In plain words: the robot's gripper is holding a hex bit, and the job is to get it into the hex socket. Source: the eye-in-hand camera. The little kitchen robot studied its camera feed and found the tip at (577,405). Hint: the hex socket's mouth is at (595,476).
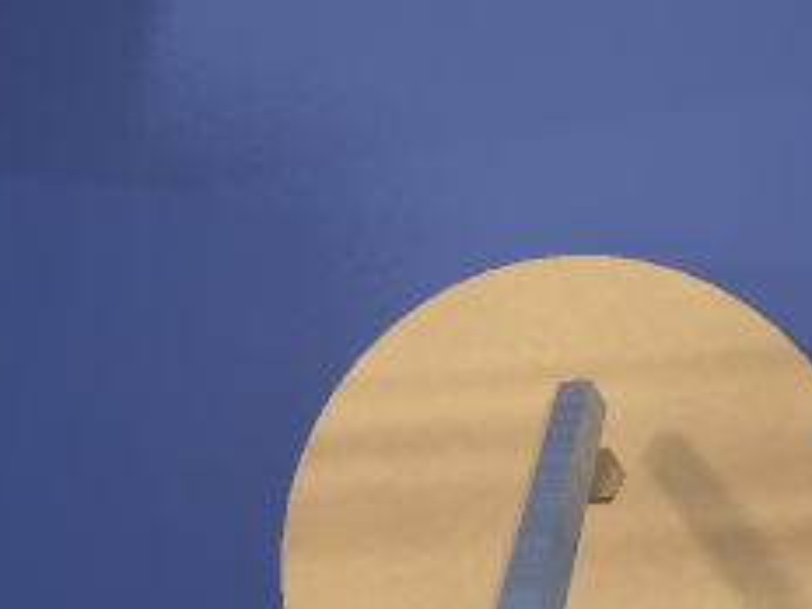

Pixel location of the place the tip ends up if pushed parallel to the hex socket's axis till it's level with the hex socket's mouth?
(582,396)
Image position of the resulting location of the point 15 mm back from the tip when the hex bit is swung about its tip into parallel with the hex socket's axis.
(570,419)
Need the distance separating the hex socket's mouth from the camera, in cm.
17.2 cm
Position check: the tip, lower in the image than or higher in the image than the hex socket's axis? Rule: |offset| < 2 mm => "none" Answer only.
Higher
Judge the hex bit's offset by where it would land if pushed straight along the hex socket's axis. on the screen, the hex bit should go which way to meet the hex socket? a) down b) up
a
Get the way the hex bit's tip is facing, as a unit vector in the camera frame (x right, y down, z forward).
[0.04, -0.08, 1.00]
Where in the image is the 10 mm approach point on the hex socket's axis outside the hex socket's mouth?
(592,489)
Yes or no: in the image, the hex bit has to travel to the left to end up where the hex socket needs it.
No
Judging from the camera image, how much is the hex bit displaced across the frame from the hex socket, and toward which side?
1 mm toward the left
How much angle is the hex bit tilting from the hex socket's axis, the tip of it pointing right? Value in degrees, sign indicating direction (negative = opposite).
+3
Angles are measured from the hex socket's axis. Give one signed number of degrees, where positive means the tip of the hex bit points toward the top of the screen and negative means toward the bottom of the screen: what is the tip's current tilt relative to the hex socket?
14
